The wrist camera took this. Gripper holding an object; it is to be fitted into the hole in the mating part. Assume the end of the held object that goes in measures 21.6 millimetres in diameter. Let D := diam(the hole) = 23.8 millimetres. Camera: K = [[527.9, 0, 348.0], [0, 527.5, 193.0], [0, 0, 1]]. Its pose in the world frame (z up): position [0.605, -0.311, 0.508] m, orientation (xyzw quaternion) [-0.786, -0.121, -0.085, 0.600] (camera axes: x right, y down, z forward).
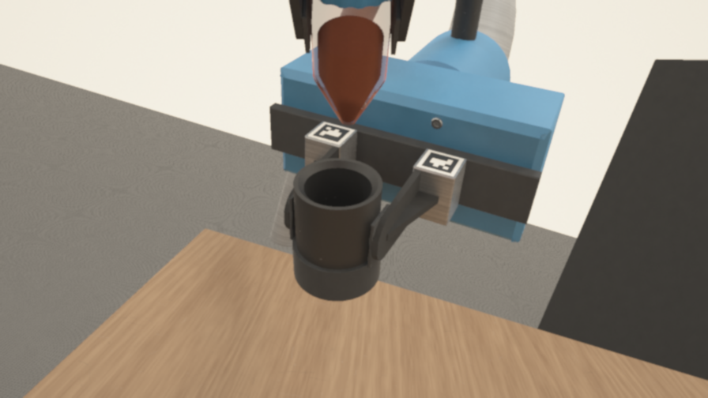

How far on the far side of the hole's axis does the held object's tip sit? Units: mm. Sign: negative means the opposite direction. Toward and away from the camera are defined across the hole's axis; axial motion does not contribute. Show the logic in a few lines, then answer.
Leading end at [348, 119], hole at [338, 182]
Gap along the axis ≈ 23.6 mm
Pushed straight in, it lands at [346, 178]
Its miss has a component of 3.5 px away from the camera
Scale that way ≈ 1.66 px/mm
Offset = 3.5 / 1.66 = 2.1 mm
Final answer: 2.1
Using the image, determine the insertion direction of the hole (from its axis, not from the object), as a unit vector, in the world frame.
[0.21, 0.37, -0.91]
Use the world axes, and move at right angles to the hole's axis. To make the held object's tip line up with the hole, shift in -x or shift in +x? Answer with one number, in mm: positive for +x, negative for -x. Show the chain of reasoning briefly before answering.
Move right ≈ -3.1 mm, along [0.96, 0.09, 0.26]
Move away from the camera ≈ -2.1 mm, along [-0.18, 0.92, 0.34]
x: -3.1 × 0.96 + -2.1 × -0.18 = -2.6 mm
Final answer: -2.6
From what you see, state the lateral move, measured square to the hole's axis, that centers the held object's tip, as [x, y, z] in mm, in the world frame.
[-2.6, -2.3, -1.5]
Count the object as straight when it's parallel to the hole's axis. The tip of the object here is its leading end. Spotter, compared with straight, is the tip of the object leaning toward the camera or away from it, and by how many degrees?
Away from the camera, 18°
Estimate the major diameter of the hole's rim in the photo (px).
69 px
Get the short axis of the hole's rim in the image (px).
40 px
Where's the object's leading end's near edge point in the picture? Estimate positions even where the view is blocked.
[348, 125]
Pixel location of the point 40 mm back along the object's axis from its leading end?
[351, 11]
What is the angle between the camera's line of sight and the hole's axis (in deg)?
55 degrees
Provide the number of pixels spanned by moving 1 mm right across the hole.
2.9
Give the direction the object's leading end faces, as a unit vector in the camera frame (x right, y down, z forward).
[-0.02, 0.59, 0.81]
